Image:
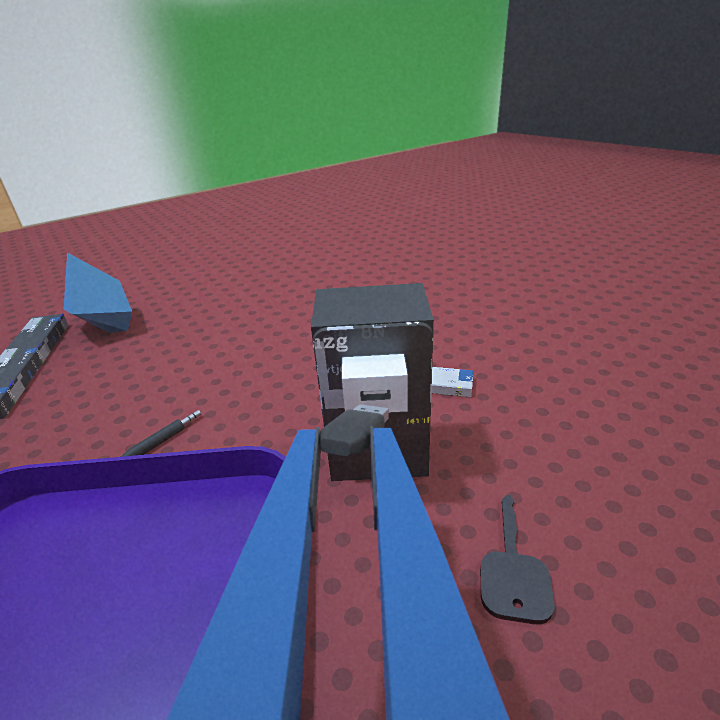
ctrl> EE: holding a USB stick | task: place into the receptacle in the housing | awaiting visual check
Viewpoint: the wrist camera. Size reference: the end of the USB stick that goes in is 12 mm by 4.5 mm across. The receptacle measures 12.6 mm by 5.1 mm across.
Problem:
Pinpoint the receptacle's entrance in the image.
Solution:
(375,395)
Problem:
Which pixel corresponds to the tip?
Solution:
(373,411)
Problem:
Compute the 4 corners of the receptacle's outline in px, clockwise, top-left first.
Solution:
(359,391), (390,389), (390,399), (360,401)
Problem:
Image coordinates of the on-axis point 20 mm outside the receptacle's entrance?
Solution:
(377,427)
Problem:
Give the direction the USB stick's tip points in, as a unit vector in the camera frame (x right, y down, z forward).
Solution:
[0.31, -0.16, 0.94]
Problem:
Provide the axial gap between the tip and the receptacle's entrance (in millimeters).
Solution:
12.1 mm
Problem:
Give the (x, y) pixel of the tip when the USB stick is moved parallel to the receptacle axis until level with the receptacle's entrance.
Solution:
(372,392)
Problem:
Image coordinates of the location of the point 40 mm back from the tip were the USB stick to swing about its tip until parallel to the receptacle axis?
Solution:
(378,492)
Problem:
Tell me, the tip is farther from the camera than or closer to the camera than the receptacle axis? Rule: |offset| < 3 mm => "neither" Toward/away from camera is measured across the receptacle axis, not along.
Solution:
neither
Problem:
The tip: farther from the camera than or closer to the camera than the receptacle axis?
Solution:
Closer
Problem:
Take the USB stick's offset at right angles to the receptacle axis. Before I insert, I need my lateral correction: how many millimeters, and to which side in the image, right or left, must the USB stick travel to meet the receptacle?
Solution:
1.0 mm, right
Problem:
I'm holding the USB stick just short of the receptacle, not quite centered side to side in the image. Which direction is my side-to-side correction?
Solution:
Rightward.
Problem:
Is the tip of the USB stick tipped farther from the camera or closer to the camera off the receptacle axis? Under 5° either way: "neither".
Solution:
Farther
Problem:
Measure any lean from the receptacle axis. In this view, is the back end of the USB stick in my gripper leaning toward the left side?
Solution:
Yes
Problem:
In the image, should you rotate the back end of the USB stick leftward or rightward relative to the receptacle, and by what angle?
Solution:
Rightward, 17°
